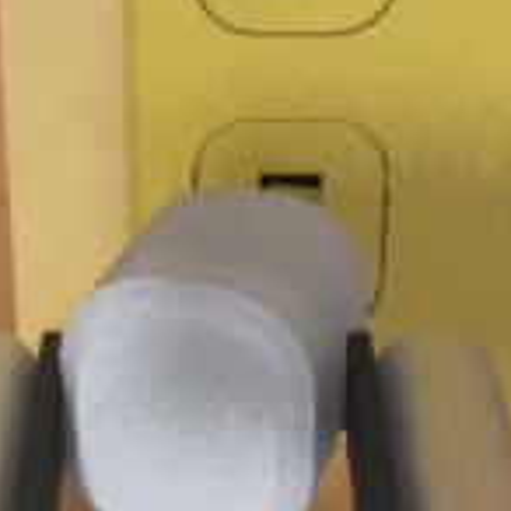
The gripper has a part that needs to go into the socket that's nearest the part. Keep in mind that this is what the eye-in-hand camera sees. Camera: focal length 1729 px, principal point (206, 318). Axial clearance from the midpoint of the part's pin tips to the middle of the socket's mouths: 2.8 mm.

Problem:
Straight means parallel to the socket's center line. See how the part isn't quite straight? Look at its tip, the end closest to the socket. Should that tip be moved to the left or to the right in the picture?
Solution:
Left
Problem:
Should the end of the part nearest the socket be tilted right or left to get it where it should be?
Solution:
left
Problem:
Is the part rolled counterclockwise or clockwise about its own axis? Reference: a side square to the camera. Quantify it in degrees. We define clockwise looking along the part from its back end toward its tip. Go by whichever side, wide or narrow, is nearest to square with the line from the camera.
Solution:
27.2° counterclockwise
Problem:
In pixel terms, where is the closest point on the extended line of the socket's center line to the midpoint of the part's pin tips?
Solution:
(290, 240)
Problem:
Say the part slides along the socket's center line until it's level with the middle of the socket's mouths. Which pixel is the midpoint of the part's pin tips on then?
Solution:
(295, 230)
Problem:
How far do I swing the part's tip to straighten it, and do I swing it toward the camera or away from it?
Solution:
4.6°, toward the camera
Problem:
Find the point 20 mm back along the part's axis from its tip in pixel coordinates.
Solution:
(253, 310)
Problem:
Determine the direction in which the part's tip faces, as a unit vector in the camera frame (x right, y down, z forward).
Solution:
[0.28, -0.42, 0.86]
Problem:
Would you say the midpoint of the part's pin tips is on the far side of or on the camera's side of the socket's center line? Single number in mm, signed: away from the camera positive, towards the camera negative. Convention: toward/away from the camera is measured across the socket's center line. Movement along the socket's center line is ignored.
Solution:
0.1
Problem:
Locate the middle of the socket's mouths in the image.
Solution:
(289, 230)
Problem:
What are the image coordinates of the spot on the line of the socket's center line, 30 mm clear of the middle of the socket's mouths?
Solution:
(301, 354)
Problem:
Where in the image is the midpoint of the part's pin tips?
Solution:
(296, 240)
